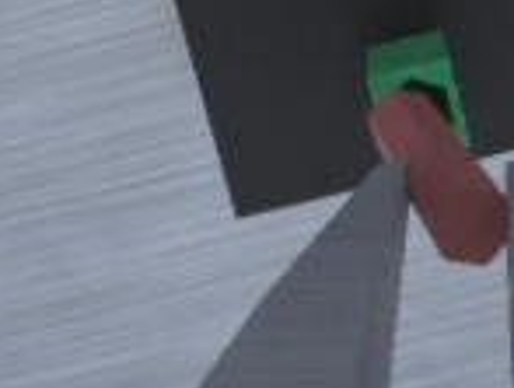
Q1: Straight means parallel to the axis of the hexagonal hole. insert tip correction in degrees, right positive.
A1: 8

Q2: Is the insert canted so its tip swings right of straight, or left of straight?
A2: Left

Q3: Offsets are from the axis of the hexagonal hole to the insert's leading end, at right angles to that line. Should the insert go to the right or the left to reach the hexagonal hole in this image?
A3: The right
